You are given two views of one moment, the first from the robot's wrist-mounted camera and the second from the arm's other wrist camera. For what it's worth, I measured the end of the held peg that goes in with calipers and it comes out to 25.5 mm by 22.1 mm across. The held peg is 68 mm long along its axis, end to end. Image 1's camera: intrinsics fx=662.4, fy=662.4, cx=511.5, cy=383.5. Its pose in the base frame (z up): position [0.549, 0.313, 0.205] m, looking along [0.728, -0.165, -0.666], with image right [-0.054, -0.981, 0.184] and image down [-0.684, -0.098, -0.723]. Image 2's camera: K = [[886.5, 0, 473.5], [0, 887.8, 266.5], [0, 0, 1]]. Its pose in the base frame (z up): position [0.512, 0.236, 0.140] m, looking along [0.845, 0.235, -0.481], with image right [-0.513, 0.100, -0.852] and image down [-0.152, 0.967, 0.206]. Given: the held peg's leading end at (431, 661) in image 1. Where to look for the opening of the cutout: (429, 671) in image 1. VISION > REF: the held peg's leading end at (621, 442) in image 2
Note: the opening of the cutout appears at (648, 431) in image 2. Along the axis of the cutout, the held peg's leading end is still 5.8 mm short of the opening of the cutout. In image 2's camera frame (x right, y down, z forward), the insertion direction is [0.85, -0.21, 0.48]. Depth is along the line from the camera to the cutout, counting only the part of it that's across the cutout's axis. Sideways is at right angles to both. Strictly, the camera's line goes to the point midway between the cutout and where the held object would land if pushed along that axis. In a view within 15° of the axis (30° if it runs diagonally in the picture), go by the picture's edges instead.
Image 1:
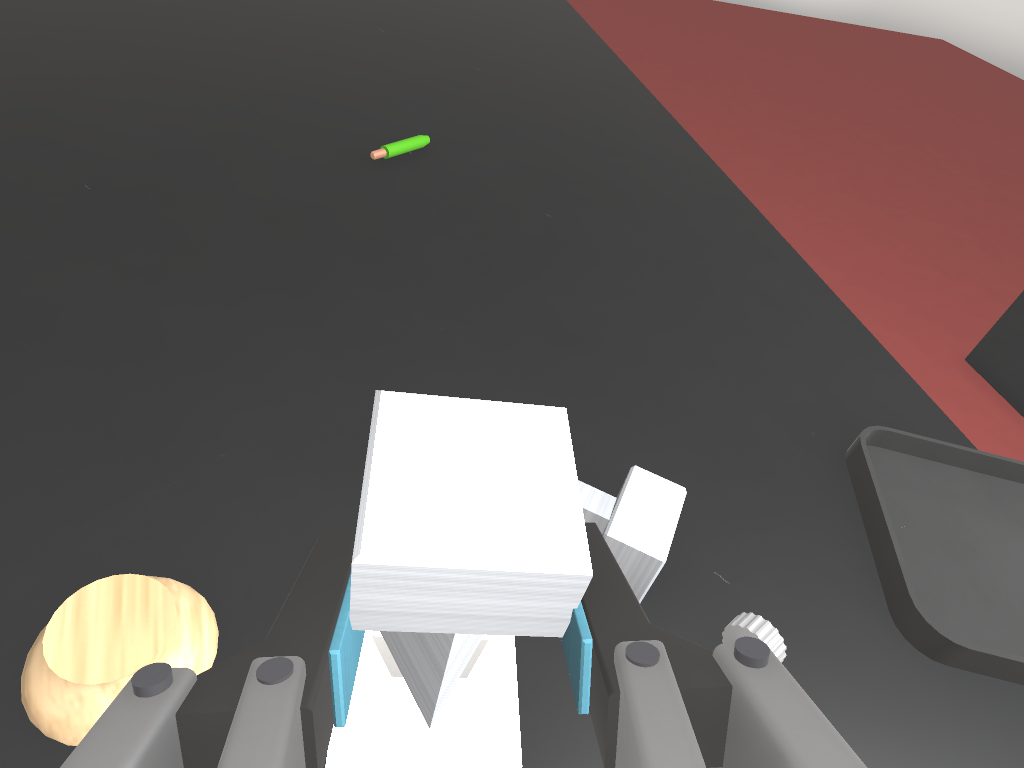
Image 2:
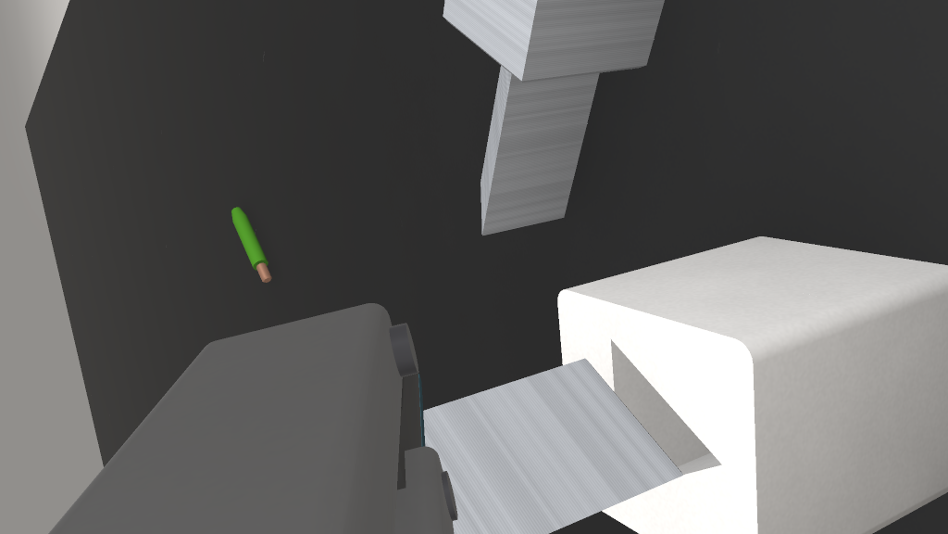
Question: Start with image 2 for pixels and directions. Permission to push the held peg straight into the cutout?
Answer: Yes. It's lined up and straight, so guide it straight in.
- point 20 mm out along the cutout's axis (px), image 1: (439, 631)
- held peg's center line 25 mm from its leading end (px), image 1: (444, 605)
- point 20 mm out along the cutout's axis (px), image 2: (550, 469)
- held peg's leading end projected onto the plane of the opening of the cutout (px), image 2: (648, 431)
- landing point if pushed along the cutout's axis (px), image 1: (429, 672)
